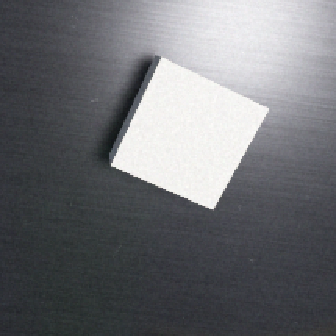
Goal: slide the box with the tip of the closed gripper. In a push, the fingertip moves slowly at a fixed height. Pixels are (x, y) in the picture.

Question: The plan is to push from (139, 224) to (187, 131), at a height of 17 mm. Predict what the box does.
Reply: It slides along with almost no turn.

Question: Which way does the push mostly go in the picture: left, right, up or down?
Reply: up
